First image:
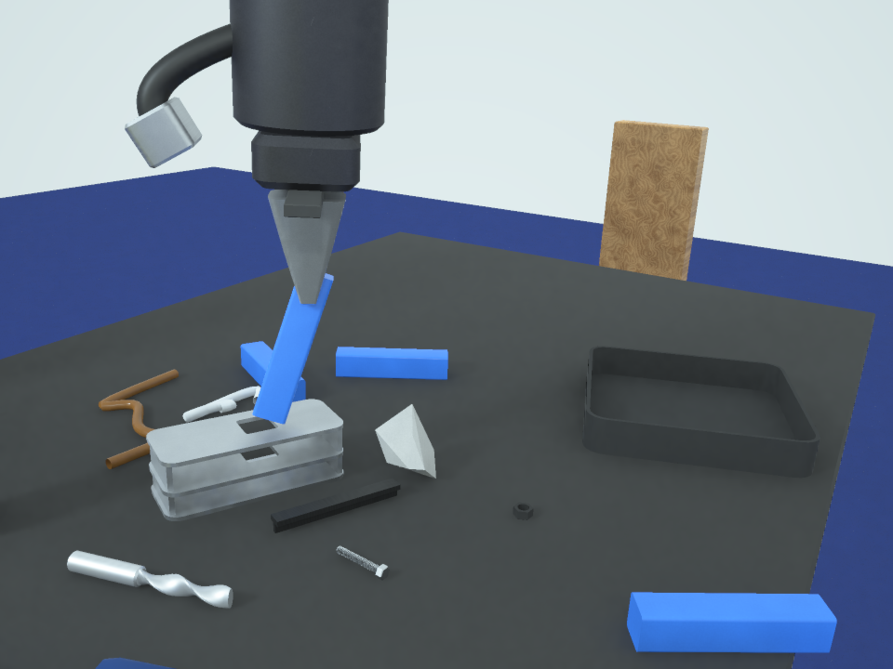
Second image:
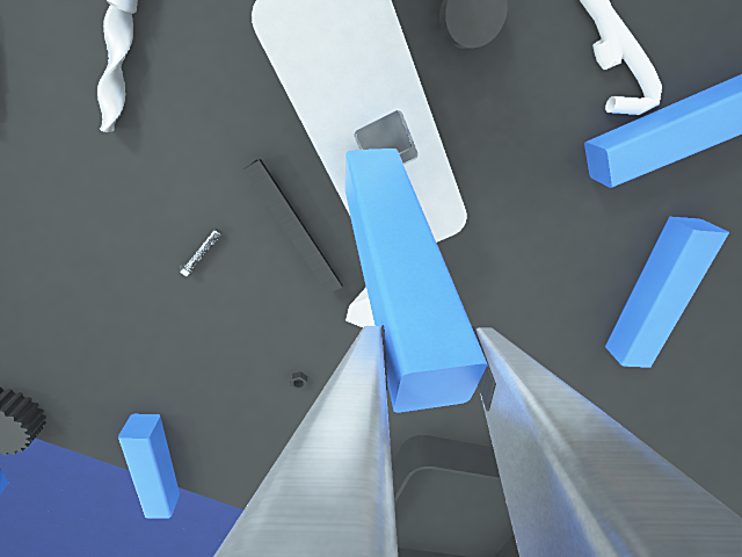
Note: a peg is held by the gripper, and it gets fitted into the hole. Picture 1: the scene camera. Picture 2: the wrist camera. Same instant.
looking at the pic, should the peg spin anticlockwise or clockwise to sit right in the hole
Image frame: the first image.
anticlockwise
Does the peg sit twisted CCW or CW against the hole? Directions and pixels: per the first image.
It sits twisted 25.9° CW.
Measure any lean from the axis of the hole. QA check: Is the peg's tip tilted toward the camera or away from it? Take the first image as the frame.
The tip is tilted 5.7° toward the camera.
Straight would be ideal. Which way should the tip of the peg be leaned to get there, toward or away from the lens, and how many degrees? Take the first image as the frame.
Away from the lens, 5.7°
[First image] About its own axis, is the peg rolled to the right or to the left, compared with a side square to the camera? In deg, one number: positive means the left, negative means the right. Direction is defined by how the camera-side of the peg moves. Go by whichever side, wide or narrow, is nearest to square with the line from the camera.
-1.3
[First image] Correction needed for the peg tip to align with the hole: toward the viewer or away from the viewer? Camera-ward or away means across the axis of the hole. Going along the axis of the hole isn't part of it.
away
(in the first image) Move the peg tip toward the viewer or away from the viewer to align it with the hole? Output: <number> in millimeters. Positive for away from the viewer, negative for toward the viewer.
7
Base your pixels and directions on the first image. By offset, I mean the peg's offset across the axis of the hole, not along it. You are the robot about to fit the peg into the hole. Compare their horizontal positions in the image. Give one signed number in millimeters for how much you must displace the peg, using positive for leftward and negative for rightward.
+7 mm
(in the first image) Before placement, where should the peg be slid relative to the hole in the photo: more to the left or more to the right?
It should be slid more to the left.
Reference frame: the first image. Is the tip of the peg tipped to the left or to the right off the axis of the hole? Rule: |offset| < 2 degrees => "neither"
left
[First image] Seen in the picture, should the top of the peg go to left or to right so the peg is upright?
left
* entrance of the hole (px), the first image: (257, 424)
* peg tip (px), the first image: (269, 414)
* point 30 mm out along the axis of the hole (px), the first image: (255, 375)
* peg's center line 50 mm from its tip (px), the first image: (297, 332)
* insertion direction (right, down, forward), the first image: [-0.04, 0.94, 0.34]
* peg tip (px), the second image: (370, 172)
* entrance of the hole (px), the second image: (386, 145)
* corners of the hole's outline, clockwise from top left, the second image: (352, 132), (400, 108), (419, 157), (373, 179)
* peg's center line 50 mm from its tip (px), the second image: (402, 273)
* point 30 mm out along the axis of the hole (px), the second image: (395, 164)
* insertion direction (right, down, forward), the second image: [-0.04, -0.49, 0.87]
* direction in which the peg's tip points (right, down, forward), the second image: [-0.17, -0.73, 0.66]
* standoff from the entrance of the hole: 9 mm
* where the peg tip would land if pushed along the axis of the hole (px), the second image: (369, 166)
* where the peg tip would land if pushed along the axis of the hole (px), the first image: (270, 428)
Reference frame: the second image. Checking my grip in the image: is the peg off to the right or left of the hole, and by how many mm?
Left, 6 mm
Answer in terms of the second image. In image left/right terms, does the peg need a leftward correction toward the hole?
No
